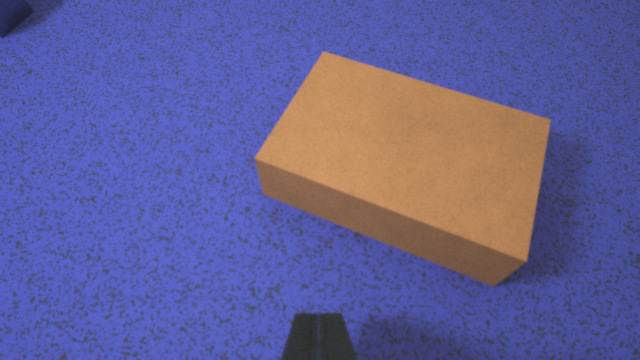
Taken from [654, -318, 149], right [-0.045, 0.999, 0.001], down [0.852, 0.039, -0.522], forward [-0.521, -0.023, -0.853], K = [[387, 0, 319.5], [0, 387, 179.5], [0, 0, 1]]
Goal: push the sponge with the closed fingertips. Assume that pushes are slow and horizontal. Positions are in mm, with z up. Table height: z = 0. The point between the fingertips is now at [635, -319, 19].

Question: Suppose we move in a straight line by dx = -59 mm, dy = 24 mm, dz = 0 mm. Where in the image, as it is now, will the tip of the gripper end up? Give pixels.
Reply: [388, 186]

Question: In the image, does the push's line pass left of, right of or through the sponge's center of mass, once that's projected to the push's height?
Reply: Through it

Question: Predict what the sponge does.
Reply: It slides along with almost no turn.

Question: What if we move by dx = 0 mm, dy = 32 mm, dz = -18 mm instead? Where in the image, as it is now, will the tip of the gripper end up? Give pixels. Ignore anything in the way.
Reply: [408, 357]
